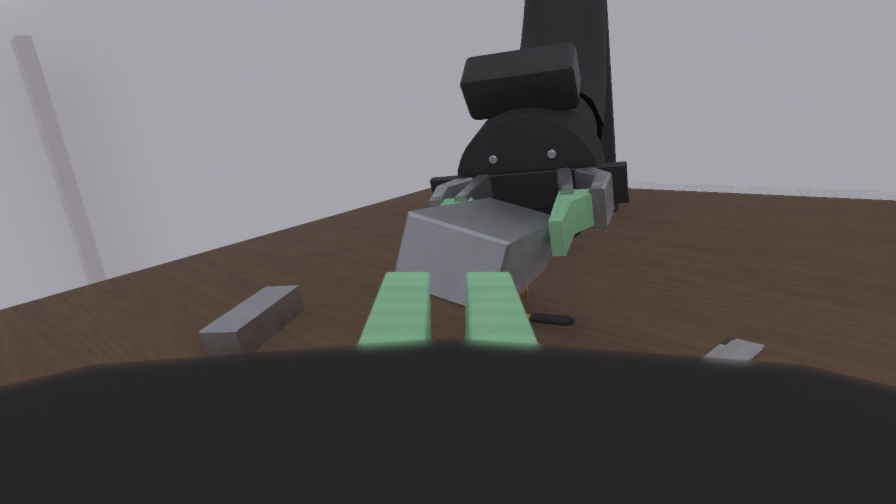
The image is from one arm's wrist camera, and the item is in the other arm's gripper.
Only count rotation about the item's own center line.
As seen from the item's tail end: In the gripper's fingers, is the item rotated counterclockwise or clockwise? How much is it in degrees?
19 deg counterclockwise
